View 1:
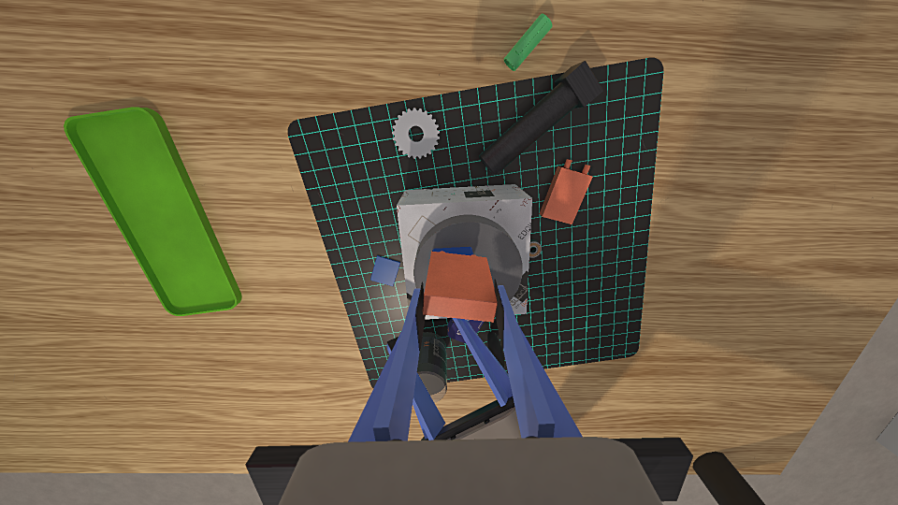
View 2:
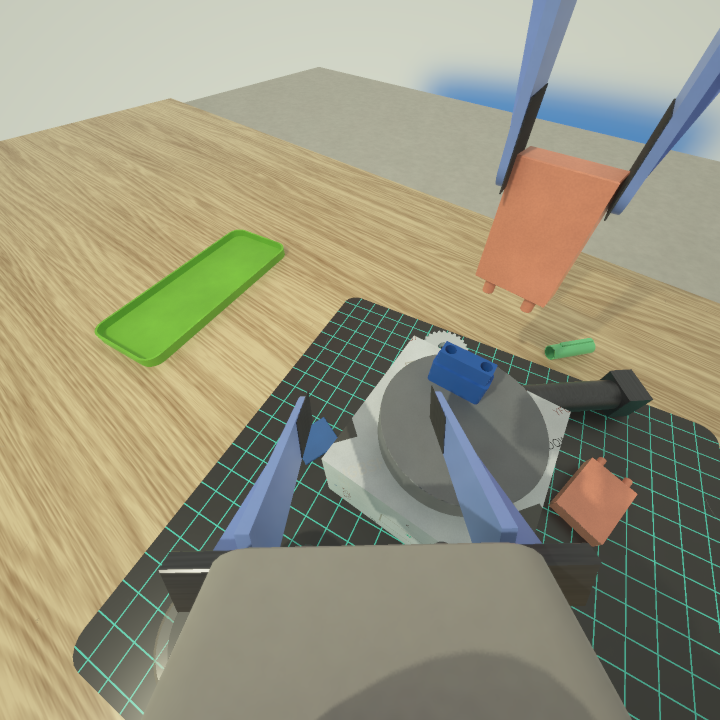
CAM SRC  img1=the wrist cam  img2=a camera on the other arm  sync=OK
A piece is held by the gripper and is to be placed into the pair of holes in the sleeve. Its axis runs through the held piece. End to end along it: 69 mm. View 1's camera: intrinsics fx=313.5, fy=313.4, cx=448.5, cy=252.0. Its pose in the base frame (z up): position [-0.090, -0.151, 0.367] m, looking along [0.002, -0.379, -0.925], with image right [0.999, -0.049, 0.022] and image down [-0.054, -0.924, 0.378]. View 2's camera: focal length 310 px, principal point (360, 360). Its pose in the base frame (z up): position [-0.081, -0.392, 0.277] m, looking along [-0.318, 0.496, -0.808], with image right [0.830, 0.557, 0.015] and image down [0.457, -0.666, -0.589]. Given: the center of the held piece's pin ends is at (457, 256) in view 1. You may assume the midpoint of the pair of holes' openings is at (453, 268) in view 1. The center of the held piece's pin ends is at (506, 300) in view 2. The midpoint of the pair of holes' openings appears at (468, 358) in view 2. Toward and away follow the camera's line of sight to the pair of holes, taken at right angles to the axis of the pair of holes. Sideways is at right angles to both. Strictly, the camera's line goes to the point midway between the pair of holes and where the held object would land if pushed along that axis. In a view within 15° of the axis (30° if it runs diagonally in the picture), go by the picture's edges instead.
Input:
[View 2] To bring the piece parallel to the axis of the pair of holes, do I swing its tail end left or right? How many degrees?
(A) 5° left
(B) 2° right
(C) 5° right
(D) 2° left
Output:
B
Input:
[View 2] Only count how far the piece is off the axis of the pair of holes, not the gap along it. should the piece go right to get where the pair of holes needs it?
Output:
no
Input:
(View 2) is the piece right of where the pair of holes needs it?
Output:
yes
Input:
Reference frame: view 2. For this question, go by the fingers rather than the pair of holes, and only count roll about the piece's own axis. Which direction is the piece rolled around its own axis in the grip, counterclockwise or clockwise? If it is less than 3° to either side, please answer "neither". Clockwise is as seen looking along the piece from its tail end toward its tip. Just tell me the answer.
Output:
clockwise
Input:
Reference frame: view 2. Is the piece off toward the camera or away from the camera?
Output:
away from the camera
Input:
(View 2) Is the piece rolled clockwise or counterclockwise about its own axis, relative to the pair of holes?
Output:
clockwise
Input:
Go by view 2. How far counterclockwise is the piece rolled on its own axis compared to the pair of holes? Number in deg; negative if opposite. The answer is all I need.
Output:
-9
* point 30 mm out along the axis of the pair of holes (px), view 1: (454, 285)
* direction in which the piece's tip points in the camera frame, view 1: [0.01, -0.38, 0.92]
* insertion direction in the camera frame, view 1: [-0.02, -0.38, 0.93]
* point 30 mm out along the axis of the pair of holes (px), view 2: (485, 323)
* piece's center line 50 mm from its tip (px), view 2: (548, 211)
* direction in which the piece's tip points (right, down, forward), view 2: [0.02, 0.60, 0.80]
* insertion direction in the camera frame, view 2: [-0.01, 0.59, 0.81]
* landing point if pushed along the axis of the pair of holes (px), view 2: (487, 335)
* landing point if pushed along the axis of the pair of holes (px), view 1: (456, 241)
